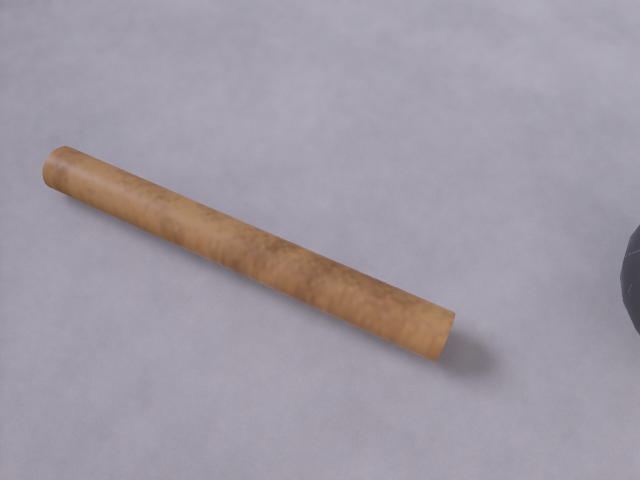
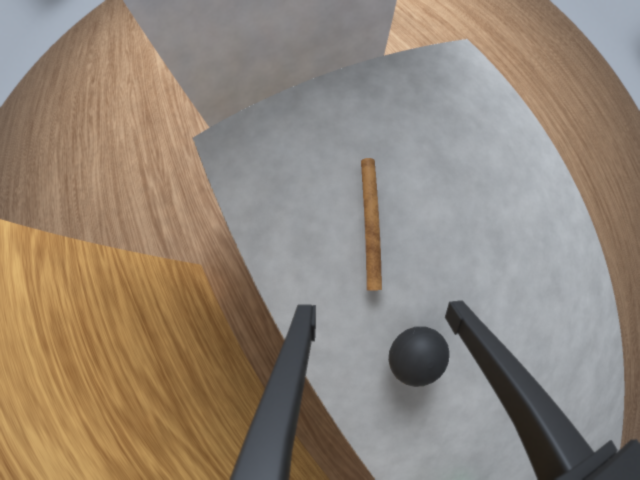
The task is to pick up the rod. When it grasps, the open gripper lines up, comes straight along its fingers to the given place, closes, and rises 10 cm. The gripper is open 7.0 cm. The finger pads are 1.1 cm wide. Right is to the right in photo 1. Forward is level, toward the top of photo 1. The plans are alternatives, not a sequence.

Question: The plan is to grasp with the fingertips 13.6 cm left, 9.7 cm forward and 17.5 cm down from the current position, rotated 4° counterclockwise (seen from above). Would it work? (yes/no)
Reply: no

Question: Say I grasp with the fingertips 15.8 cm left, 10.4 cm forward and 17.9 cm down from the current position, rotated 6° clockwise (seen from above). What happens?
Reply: The fingers miss it, and close on air.

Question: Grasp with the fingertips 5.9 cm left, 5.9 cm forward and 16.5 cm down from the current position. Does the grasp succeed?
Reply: No.

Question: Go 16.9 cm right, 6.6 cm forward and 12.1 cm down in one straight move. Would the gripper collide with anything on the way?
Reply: No.

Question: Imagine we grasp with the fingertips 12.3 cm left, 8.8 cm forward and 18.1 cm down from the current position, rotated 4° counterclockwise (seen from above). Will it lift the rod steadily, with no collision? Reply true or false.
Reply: true

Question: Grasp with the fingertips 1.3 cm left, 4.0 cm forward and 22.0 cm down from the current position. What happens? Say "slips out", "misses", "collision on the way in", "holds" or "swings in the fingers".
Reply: collision on the way in
